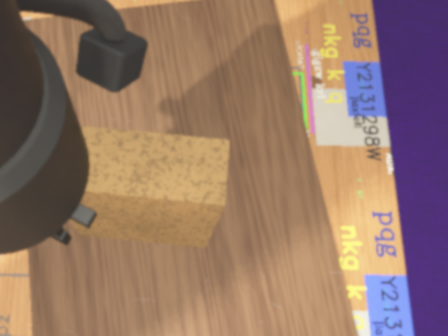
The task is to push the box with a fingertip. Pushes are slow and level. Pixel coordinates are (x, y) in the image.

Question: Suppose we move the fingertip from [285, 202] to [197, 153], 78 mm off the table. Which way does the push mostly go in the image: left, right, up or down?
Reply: left

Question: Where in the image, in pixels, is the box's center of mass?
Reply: [142, 195]

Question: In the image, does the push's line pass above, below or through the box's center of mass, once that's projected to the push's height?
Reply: Above it

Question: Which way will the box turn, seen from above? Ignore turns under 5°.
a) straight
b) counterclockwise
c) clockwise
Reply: b
